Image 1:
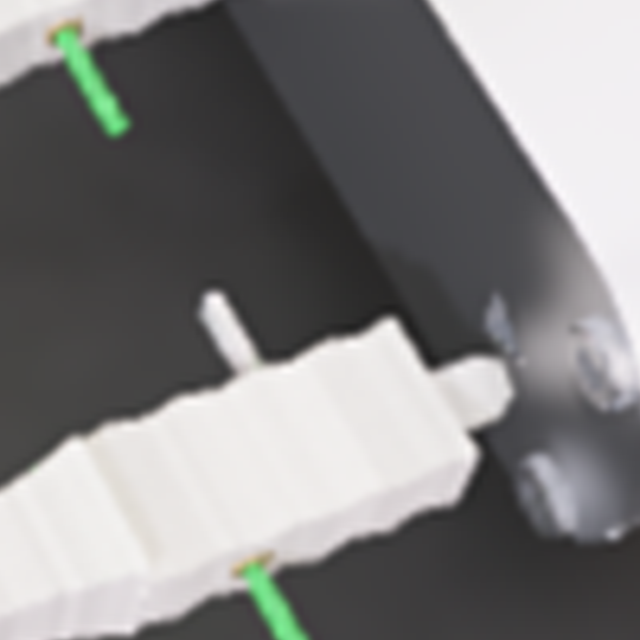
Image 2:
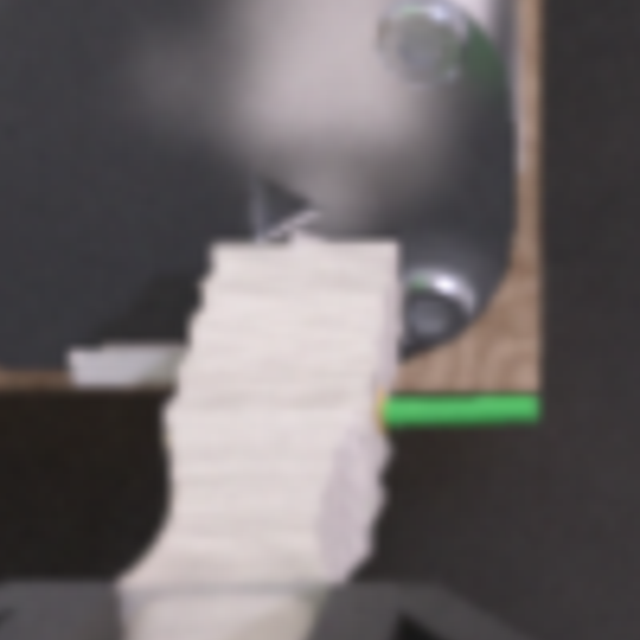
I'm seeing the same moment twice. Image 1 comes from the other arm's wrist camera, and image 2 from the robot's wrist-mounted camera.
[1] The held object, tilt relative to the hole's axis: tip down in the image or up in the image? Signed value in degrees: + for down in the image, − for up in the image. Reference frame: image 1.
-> 2
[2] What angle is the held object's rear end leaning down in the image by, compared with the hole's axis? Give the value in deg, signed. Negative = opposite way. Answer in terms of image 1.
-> -2
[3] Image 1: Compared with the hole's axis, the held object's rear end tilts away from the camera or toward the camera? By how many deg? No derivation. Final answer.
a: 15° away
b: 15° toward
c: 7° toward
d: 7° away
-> c
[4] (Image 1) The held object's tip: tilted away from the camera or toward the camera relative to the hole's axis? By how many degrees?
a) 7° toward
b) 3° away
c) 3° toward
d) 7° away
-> d
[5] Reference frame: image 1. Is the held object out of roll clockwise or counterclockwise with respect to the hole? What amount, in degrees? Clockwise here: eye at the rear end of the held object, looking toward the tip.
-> Can't tell exactly from this view: probably between 20° clockwise and 8° counterclockwise. A closer look or another angle would help.
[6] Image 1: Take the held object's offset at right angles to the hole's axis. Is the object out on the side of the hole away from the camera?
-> Yes
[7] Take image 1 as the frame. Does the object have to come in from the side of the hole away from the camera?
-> Yes
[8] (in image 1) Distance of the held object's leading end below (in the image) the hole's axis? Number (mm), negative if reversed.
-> 3
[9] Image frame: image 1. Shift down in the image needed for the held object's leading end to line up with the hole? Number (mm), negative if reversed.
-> -3
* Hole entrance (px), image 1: (500, 326)
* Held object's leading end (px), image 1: (501, 379)
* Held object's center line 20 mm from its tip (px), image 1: (228, 487)
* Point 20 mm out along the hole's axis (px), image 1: (218, 450)
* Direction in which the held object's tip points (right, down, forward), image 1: [0.89, -0.35, 0.30]
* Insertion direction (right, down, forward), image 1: [0.90, -0.40, 0.18]
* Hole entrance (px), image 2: (277, 207)
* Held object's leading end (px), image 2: (317, 248)
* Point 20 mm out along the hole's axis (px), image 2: (240, 399)
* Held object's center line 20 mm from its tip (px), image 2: (285, 404)
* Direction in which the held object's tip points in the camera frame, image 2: [-0.01, -0.50, 0.87]
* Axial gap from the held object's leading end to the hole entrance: 1 mm
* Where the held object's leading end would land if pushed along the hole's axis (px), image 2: (319, 241)
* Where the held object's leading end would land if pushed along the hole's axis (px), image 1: (512, 374)
